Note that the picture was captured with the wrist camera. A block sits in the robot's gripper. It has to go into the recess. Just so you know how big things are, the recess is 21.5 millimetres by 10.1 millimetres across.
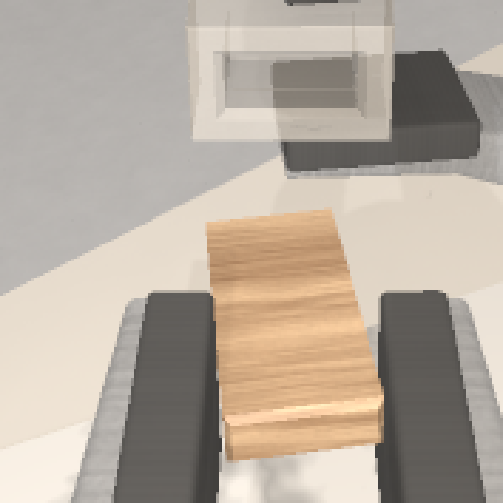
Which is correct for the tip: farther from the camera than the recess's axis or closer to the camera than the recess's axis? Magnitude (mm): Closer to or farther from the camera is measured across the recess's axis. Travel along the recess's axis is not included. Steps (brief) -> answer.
Tip at (269, 231), recess at (290, 86)
Gap along the axis ≈ 23.4 mm
Pushed straight in, it lands at (272, 138)
Its miss has a component of 52.9 px farther from the camera
Scale that way ≈ 5.23 px/mm
Offset = 52.9 / 5.23 = 10.1 mm
Answer: Farther, 10.1 mm
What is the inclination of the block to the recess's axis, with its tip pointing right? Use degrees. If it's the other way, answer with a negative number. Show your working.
Tip at (269, 231)
30 mm back along its center line: (295, 380)
If it were straight, that would be at (265, 395)
The difference has a component of 30.3 px right
At about 8.42 px/mm, that's 30.3 / 8.42 = 3.6 mm
Its tail end leans asin(3.6 / 30) = 7° that way, so its tip points left
Answer: -7
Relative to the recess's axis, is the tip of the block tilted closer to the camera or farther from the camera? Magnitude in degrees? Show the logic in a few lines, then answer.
Tip at (269, 231)
30 mm back along its center line: (295, 380)
If it were straight, that would be at (265, 395)
The difference has a component of 13.8 px closer to the camera
At about 6.2 px/mm, that's 13.8 / 6.2 = 2.2 mm
Its tail end leans asin(2.2 / 30) = 4° that way, so its tip points farther from the camera
Answer: Farther, 4 degrees
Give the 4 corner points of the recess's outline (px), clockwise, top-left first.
(222, 59), (358, 58), (357, 112), (224, 113)
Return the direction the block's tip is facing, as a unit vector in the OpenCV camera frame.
[-0.11, -0.36, 0.93]
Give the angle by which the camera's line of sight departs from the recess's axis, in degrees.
32 degrees
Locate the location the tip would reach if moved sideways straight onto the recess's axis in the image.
(290, 174)
